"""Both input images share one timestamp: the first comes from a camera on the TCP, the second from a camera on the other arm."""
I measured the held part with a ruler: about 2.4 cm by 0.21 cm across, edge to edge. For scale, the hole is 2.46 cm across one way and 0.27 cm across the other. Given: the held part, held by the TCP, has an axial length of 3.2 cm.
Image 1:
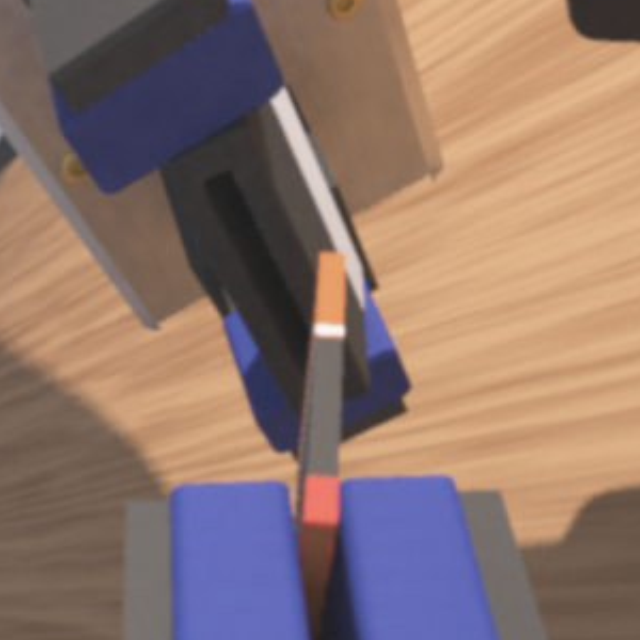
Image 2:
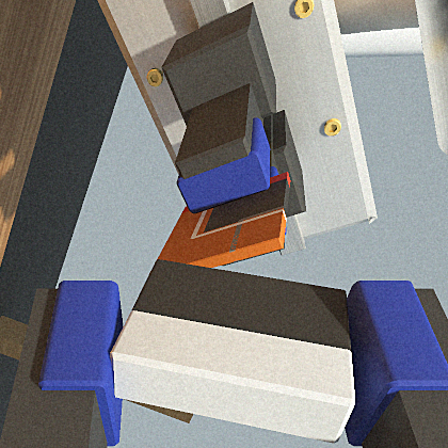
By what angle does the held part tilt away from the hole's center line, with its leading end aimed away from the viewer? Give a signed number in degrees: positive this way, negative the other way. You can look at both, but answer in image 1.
-1

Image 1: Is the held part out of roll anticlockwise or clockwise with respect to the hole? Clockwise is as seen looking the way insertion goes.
Clockwise

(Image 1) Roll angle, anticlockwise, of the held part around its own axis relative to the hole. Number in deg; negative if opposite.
-27

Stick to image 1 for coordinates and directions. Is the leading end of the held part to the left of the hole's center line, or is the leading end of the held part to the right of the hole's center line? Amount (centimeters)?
0.4 cm right

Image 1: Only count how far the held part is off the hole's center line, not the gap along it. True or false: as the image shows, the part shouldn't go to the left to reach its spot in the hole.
False

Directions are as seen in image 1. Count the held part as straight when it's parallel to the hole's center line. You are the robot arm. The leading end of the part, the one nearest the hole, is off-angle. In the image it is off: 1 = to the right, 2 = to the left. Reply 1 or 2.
1

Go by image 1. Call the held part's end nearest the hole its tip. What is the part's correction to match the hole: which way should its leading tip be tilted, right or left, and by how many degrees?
Left, 2 degrees

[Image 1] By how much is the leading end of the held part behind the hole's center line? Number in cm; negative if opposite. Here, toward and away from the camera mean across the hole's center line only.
0.5
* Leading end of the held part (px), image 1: (319, 367)
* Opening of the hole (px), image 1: (273, 292)
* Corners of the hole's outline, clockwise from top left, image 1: (201, 184), (229, 170), (335, 384), (310, 393)
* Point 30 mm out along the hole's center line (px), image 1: (264, 517)
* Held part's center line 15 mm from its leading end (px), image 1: (313, 477)
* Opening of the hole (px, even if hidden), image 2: (245, 294)
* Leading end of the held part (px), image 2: (212, 262)
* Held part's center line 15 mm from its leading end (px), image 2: (224, 225)
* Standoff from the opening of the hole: 0.5 cm
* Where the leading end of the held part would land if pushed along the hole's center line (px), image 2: (207, 277)
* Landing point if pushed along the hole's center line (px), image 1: (318, 337)

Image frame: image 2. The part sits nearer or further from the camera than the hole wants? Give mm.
Nearer, 1 mm.

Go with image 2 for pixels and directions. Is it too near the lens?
Yes
